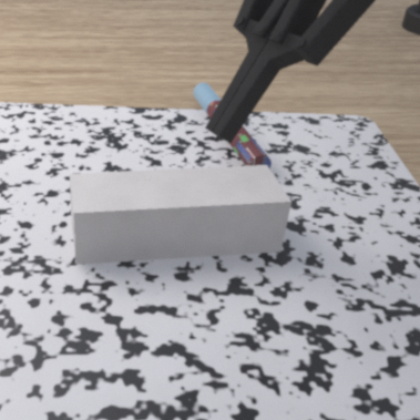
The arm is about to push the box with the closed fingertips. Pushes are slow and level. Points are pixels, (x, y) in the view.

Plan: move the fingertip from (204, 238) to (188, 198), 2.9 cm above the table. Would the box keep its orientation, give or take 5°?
No.
